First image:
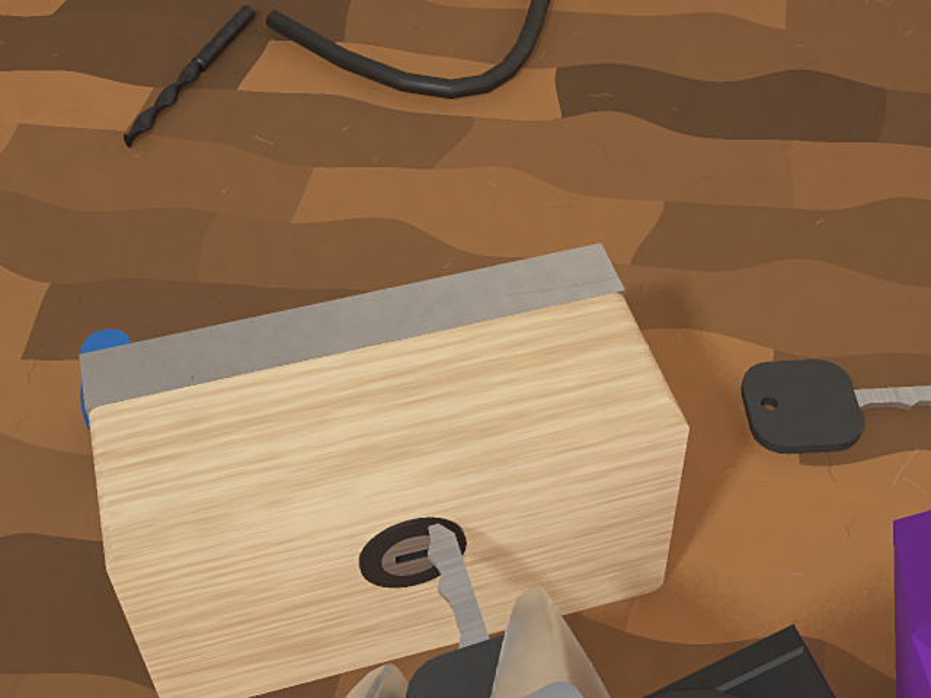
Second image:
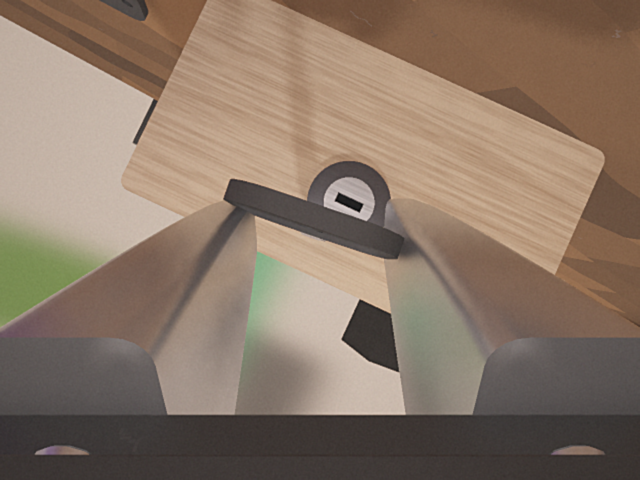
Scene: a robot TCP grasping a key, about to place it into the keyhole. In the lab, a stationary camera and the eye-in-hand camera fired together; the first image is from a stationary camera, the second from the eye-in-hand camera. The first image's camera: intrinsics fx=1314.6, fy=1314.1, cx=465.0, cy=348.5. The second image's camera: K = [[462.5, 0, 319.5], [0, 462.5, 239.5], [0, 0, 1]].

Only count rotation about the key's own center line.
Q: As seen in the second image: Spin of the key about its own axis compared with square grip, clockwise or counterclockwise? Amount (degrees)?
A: Clockwise, 19 degrees
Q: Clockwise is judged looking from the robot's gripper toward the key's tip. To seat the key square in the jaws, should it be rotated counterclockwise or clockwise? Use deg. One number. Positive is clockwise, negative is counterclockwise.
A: -19
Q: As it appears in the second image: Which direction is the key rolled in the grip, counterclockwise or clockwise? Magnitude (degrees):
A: Clockwise, 19 degrees
